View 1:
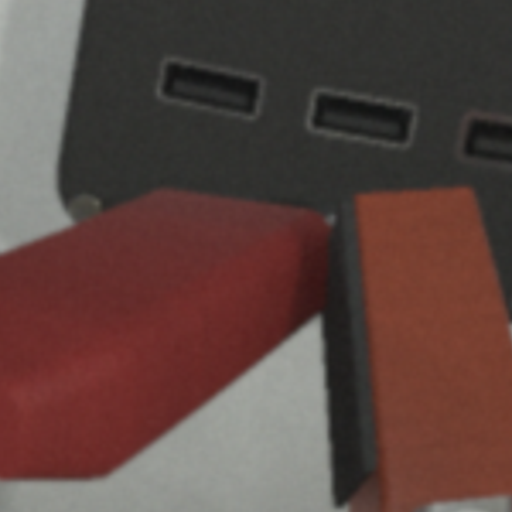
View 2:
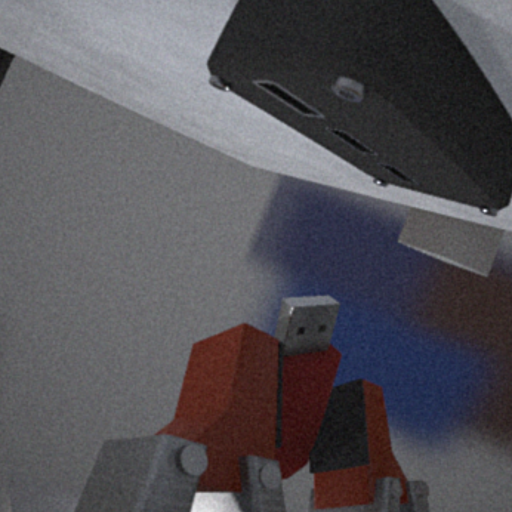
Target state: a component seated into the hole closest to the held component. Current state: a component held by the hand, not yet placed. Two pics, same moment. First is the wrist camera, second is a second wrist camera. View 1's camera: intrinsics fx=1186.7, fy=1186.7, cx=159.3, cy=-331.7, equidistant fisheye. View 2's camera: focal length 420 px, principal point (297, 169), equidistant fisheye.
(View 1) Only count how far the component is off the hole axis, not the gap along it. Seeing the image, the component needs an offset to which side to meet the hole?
The right
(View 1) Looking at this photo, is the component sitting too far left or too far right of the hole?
It's sitting too far left.
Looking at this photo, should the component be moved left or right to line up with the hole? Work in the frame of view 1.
It should be moved right.
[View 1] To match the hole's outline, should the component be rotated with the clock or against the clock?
with
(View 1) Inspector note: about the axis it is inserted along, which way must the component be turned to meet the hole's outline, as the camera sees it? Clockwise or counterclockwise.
clockwise
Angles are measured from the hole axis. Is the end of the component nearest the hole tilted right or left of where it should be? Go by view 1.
right
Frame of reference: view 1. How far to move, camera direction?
3 mm toward the camera.
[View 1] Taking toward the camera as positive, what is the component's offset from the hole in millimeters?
-3 mm
